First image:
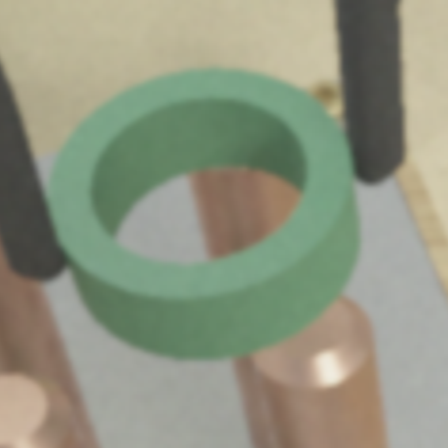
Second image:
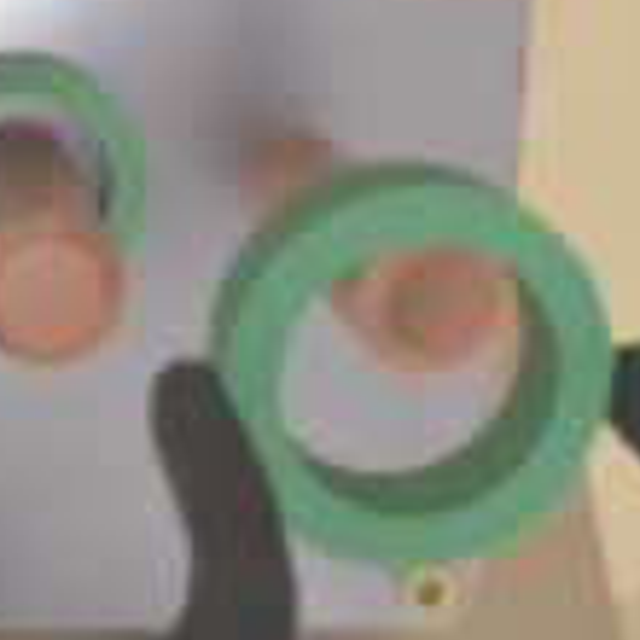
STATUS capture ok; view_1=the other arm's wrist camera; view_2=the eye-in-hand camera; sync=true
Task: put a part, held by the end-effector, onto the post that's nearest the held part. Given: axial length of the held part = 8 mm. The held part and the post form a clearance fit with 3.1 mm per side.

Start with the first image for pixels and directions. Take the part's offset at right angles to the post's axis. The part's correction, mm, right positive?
6.4 mm
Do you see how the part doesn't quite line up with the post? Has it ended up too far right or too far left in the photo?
It's ended up too far left.
